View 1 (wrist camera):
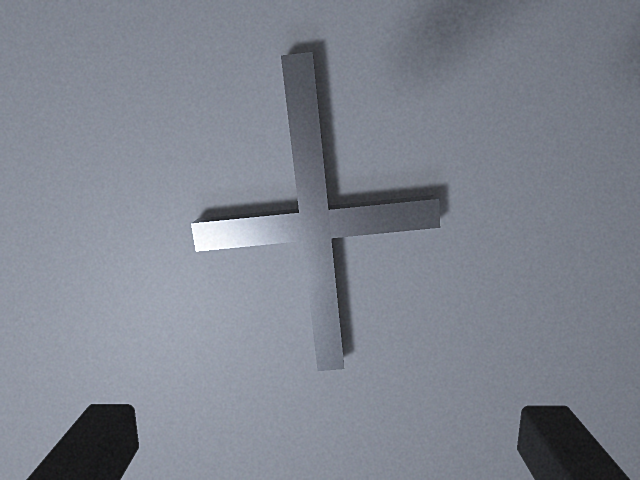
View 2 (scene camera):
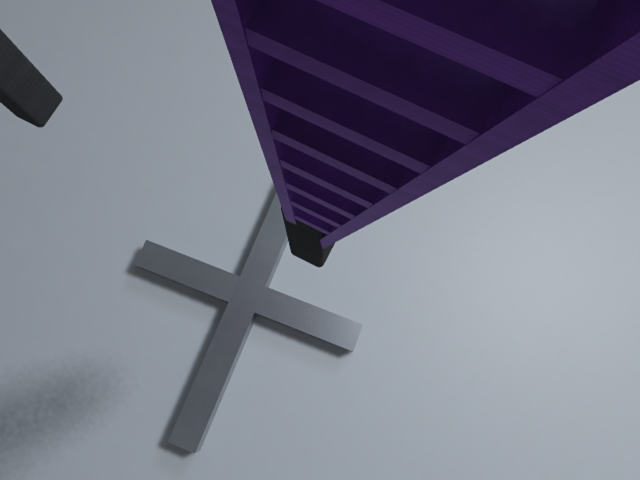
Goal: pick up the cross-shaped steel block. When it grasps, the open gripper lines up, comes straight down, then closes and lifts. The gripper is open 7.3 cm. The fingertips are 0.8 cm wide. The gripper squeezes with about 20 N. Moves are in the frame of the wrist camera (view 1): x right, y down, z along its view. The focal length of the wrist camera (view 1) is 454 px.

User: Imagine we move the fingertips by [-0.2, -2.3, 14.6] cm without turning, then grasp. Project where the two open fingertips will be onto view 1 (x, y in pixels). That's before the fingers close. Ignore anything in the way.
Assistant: [247, 264] and [389, 264]

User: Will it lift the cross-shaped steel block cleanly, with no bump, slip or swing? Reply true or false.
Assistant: true
